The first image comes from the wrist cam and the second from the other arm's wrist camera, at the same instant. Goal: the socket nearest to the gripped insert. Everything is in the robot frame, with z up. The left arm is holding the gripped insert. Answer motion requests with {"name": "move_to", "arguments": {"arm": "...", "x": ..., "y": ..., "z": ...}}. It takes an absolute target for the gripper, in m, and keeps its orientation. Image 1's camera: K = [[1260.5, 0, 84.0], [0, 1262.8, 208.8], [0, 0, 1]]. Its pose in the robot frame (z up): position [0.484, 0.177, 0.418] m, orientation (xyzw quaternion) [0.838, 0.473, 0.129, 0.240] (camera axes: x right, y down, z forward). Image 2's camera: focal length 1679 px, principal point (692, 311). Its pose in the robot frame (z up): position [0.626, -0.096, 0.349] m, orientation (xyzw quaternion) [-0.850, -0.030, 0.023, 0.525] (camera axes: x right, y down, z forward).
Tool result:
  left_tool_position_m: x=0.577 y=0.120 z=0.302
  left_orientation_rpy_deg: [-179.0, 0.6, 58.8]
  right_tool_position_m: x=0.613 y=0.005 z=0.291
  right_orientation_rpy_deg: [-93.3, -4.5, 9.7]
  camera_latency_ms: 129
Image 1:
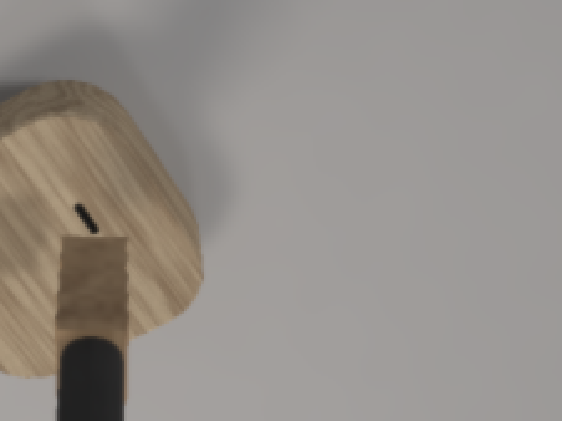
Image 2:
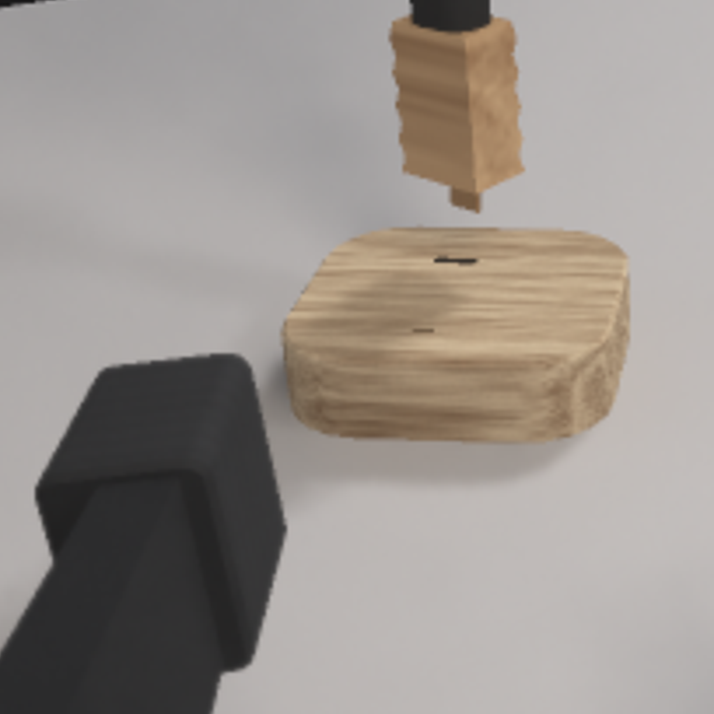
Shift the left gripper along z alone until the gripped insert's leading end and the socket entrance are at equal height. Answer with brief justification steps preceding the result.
Now at x=0.577 y=0.120 z=0.302
Move by x=0.000 y=0.000 z=-0.008
x: 0.577 + 0.000 = 0.577
y: 0.120 + 0.000 = 0.120
z: 0.302 - 0.008 = 0.294
So: {"name": "move_to", "arguments": {"arm": "left", "x": 0.577, "y": 0.120, "z": 0.294}}
